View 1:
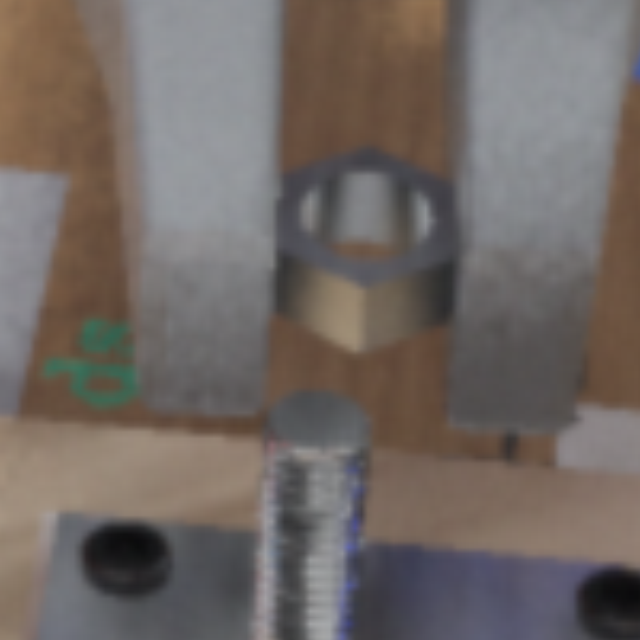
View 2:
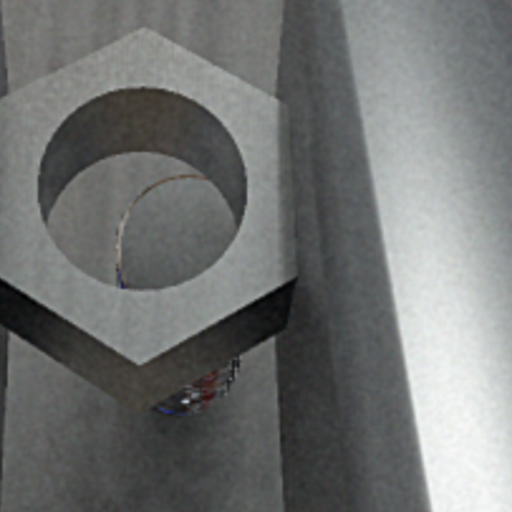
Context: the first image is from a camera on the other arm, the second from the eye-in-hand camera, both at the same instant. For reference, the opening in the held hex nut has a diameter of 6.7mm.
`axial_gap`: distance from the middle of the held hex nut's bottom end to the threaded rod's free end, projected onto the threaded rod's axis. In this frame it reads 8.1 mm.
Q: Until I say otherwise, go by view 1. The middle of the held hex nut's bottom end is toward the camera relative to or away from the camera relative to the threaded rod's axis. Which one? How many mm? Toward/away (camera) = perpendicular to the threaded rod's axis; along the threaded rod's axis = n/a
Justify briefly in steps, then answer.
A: View 1: lower end at x=361, y=283, threaded rod at x=317, y=420
View 2: lower end at x=141, y=245, threaded rod at x=190, y=248
Let g be the gap along the axis, d the offset away from view 1's camera, and s the offset to the right in view 1
s ≈ 1.8 mm
In view 1 it looks 7.5 mm out along the axis: 0.78 g + 0.63 d = 7.5
In view 2 it looks -0.1 mm out along the axis: 0.24 g - 0.97 d - 0.08 s = -0.1
Solving: g = 8.0 mm, d = 1.9 mm
Final answer: away, 1.9 mm
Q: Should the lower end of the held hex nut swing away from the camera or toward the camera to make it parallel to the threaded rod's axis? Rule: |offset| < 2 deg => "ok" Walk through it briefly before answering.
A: If it were straight, the held hex nut would be seen about 53° from end-on
It's seen about 45° from end-on
Its top leans 53 - 45 = 8° toward the camera, so its lower end points away from the camera
Final answer: toward
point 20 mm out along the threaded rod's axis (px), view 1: x=337, y=123
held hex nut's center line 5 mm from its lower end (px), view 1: x=366, y=217
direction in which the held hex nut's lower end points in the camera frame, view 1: [0.06, 0.75, 0.66]
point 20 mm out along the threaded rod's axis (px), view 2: x=207, y=72
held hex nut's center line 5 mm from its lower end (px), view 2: x=142, y=185
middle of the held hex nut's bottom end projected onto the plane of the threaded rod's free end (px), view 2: x=141, y=298
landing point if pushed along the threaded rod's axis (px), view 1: x=353, y=401
